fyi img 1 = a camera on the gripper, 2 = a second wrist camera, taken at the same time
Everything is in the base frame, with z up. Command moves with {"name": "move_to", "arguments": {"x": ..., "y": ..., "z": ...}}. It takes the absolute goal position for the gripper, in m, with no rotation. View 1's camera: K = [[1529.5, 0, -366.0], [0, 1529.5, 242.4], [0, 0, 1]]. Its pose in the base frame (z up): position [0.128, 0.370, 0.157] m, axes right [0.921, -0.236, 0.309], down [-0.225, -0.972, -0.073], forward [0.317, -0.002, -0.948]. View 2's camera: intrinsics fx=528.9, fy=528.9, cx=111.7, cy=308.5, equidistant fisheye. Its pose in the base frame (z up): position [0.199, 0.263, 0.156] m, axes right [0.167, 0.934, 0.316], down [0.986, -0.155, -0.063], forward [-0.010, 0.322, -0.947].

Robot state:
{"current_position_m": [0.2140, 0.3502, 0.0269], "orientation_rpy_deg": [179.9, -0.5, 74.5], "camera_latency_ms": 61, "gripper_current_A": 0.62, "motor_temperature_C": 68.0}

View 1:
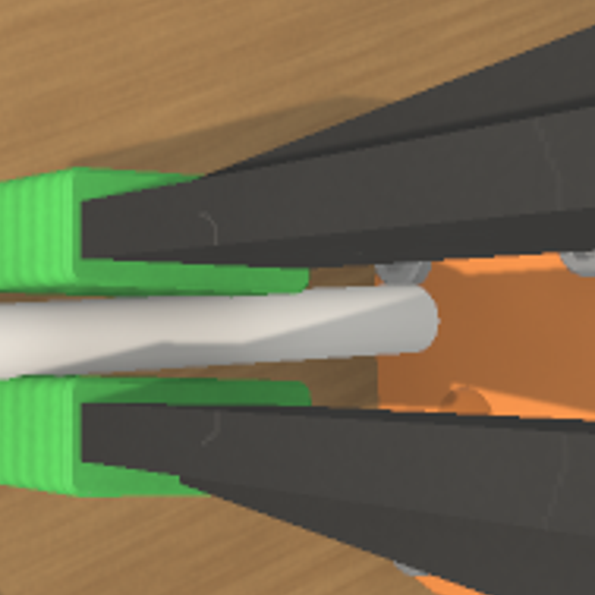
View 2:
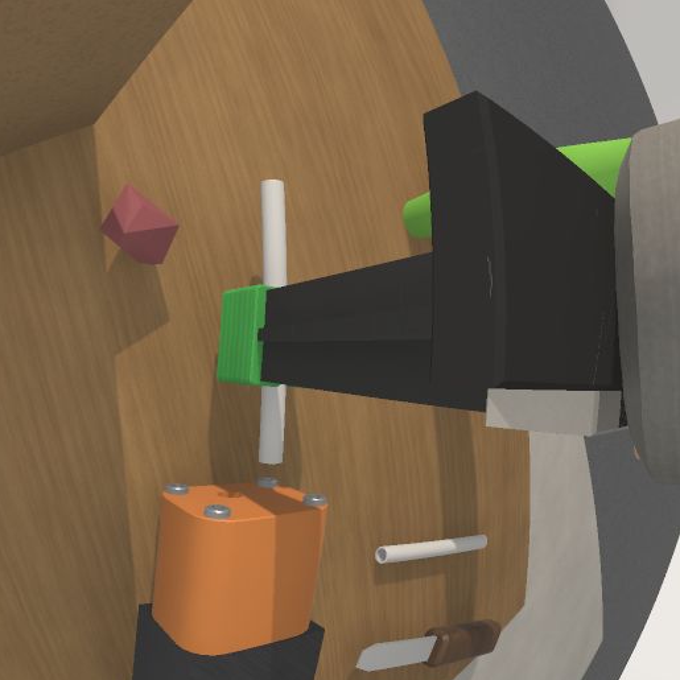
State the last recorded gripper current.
0.62 A
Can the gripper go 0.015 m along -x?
{"name": "move_to", "arguments": {"x": 0.1990, "y": 0.3502, "z": 0.0269}}
